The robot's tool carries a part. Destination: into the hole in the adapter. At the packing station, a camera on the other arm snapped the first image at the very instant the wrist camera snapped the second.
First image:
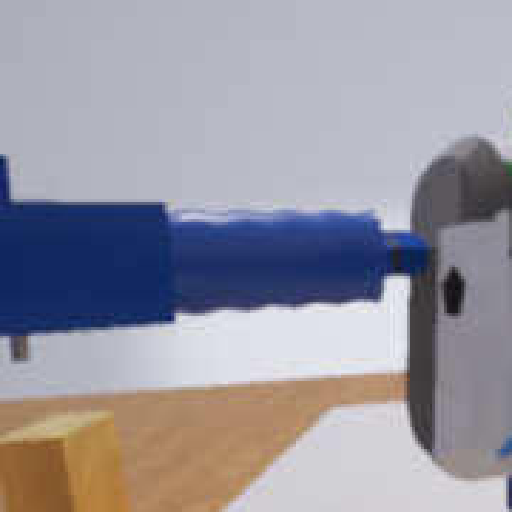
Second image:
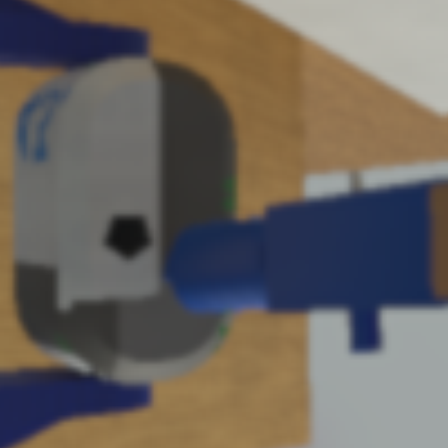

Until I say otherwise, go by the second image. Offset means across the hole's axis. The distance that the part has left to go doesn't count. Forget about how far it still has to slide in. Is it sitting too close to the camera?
No
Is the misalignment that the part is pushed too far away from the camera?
Yes
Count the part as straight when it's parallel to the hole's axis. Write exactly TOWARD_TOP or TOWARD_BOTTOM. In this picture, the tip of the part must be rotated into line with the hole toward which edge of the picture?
TOWARD_TOP
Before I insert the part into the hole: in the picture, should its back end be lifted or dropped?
Dropped
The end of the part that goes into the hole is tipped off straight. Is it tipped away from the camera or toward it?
toward
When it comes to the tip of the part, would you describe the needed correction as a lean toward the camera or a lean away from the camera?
Away
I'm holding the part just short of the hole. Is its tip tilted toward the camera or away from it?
Toward the camera.
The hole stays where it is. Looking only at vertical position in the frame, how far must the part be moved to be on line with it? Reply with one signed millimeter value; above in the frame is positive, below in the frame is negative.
+2.9 mm
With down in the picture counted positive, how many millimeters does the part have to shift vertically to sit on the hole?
-2.9 mm
